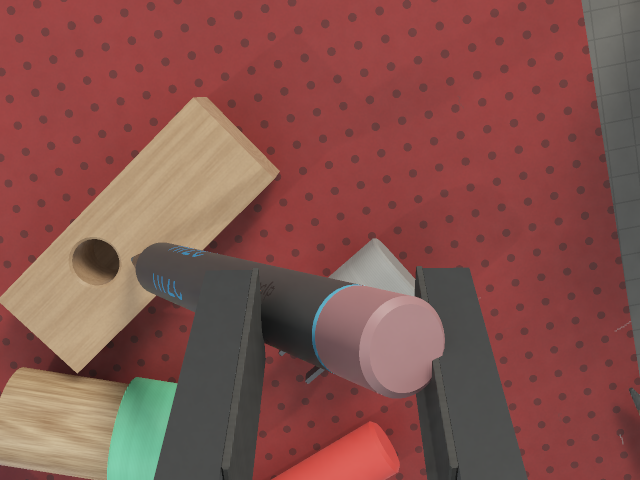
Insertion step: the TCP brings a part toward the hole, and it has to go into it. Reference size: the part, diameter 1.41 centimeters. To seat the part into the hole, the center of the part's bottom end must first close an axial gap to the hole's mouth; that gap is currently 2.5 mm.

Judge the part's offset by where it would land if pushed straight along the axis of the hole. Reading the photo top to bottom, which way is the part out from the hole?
Toward the top
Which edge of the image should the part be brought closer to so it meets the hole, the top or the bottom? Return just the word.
bottom
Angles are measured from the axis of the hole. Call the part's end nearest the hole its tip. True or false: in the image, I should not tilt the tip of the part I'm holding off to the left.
True
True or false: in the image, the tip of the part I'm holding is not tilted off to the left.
False
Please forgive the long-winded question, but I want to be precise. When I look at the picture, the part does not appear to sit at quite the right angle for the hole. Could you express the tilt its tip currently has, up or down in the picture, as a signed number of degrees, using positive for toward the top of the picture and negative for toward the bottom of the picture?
-6.3°
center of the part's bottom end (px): (133, 259)
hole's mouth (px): (94, 262)
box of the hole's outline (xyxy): [71, 239, 118, 285]
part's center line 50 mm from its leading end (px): (186, 276)
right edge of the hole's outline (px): (118, 263)
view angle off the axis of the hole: 22.0°
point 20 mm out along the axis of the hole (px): (72, 279)
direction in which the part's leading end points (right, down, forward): [-0.48, -0.06, 0.87]
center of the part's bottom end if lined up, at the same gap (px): (92, 264)
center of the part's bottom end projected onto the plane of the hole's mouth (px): (135, 257)
